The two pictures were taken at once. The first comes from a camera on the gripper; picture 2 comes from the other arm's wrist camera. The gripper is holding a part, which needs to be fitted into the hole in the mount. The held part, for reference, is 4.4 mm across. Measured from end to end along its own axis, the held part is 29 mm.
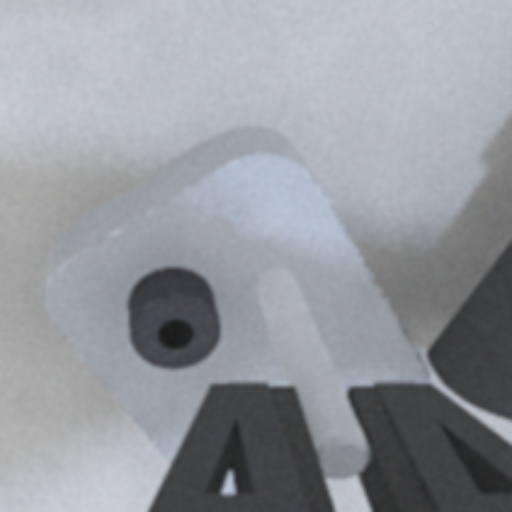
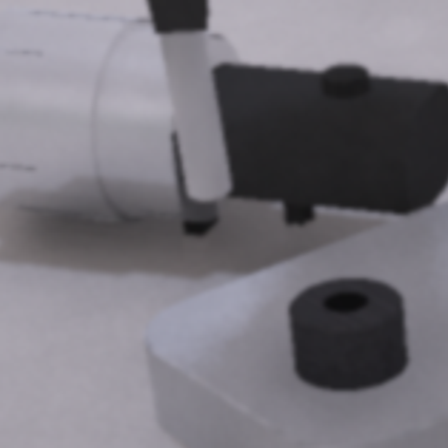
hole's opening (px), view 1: [175, 334]
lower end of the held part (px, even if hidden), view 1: [274, 283]
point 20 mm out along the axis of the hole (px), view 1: [191, 444]
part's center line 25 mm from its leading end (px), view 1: [330, 429]
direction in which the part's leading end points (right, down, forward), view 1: [0.01, -0.45, 0.89]
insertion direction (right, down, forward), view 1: [0.00, -0.49, 0.87]
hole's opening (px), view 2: [345, 302]
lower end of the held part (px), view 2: [210, 193]
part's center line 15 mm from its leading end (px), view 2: [185, 53]
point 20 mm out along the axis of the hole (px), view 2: [328, 115]
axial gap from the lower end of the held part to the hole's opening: 8 mm
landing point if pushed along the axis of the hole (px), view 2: [219, 269]
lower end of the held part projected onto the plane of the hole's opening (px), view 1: [261, 246]
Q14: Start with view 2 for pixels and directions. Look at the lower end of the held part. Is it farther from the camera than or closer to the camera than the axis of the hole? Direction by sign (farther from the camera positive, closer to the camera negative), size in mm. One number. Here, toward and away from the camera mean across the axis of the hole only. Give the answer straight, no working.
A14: +10
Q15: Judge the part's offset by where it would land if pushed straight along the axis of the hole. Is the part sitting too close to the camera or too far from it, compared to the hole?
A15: Too far
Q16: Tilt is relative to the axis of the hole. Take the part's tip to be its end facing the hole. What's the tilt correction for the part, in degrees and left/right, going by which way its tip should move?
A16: 3° left
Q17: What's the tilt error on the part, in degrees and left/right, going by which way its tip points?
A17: 3° right
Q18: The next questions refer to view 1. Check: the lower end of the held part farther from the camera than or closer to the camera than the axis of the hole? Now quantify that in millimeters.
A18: closer, 10 mm
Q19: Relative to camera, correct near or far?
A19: Far
